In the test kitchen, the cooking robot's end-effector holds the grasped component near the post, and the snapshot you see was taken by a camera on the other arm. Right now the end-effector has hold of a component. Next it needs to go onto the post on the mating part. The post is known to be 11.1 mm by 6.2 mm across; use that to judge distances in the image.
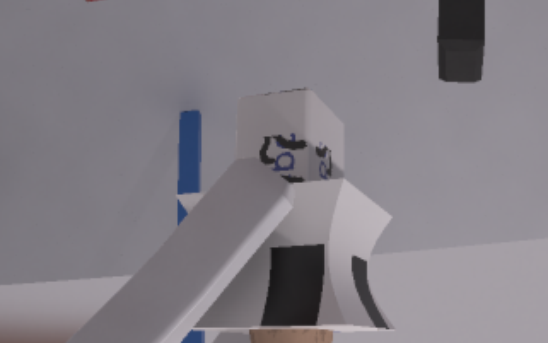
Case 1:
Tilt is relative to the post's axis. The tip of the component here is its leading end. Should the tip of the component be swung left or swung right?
It should be swung right.
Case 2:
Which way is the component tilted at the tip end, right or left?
Left
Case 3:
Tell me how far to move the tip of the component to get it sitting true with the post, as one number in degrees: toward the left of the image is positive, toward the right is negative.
-5°
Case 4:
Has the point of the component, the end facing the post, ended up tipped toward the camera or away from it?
Toward the camera
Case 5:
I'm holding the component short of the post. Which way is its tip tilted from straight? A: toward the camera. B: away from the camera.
A
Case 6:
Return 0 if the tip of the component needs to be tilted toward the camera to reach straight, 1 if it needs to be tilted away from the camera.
1
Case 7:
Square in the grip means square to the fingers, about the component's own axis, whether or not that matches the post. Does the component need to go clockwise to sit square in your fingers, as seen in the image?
Yes
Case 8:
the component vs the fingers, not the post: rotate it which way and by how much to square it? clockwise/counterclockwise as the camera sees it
clockwise, 5°
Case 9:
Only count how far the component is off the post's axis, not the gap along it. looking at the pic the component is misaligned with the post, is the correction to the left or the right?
to the right
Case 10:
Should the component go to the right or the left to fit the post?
It should go to the right.
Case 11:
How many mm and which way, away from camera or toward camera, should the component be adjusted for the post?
16.1 mm toward the camera.
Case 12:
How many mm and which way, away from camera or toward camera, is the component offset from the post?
16.1 mm away from the camera.
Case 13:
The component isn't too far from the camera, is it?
Yes, it is.
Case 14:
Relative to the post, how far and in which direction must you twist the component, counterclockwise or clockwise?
Twist it 9° clockwise.
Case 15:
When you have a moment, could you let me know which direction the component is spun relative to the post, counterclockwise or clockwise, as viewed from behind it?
Counterclockwise
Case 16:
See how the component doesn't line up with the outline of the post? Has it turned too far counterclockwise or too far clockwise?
counterclockwise
